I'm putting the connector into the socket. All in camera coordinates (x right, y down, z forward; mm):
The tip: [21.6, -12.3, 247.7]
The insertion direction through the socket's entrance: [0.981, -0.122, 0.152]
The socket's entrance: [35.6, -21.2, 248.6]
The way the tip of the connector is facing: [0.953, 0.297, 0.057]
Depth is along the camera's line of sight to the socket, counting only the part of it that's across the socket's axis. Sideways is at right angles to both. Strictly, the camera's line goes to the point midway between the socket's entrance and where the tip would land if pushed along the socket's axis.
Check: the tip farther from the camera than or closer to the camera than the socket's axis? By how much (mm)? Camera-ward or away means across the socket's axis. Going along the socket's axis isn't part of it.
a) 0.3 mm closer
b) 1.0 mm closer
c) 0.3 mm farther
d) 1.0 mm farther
d
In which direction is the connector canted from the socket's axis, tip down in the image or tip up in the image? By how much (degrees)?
down, 24°
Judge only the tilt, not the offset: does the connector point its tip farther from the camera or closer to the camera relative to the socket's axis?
closer
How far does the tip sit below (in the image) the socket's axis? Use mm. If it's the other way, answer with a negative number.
7.2
